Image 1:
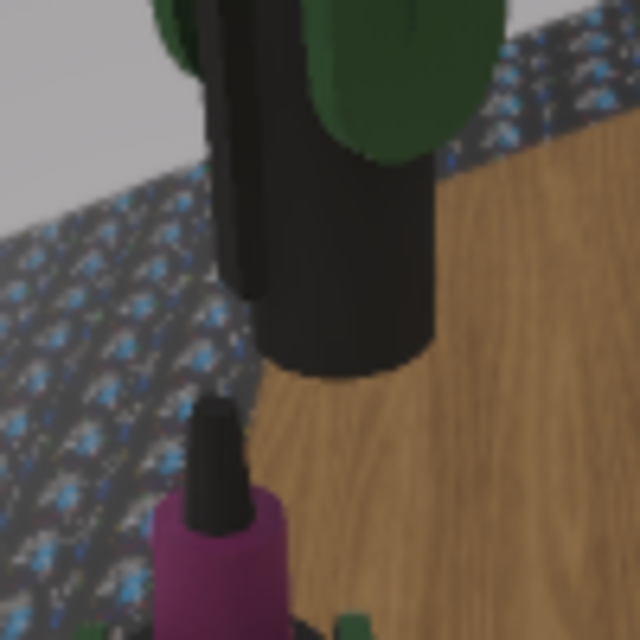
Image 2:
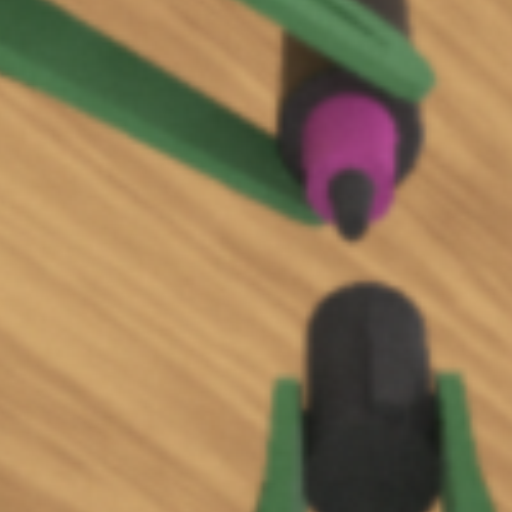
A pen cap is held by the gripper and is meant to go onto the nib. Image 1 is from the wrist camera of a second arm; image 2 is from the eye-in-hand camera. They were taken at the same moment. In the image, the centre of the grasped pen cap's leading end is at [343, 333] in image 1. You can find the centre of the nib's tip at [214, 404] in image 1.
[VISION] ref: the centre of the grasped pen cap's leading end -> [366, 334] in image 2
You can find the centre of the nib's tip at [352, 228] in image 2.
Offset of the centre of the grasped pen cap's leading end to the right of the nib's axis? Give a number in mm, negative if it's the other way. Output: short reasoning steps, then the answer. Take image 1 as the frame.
Leading end at [343, 333], nib at [214, 404]
Gap along the axis ≈ 0.5 mm
Pushed straight on, it lands at [343, 339]
Its miss has a component of 130.0 px to the right
Scale that way ≈ 12.45 px/mm
Offset = 130.0 / 12.45 = 10.4 mm
=> 10.4
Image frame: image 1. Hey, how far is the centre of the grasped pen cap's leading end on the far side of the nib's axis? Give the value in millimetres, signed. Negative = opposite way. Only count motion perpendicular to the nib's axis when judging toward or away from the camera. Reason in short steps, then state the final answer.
Image 1: leading end at [343, 333], nib at [214, 404]
Image 2: leading end at [366, 334], nib at [352, 228]
Let g be the gap along the axis, d the offset away from image 1's camera, and s the offset to the right in image 1
s ≈ 10.4 mm
In image 1 it looks 5.4 mm out along the axis: 0.86 g + 0.5 d - 0.02 s = 5.4
In image 2 it looks 1.5 mm across the axis (right is positive): 0.78 d - 0.62 s = 1.5
Solving: g = 0.6 mm, d = 10.2 mm
=> 10.2
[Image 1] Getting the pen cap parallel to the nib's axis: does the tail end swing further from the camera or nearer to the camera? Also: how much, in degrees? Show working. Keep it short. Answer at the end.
If it were straight, the pen cap would be seen about 62° from end-on
It's seen about 60° from end-on
Its tail end leans 62 - 60 = 2° nearer to the camera, so its leading end points further from the camera
=> further, 2°
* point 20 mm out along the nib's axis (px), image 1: [204, 158]
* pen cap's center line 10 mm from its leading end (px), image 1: [339, 221]
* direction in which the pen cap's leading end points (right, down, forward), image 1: [0.06, 0.75, 0.66]
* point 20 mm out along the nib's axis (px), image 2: [354, 315]
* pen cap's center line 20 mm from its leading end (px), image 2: [369, 420]
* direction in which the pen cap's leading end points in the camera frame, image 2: [-0.05, -0.52, 0.85]
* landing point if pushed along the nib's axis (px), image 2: [366, 332]
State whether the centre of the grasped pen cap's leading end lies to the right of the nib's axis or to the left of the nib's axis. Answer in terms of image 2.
right
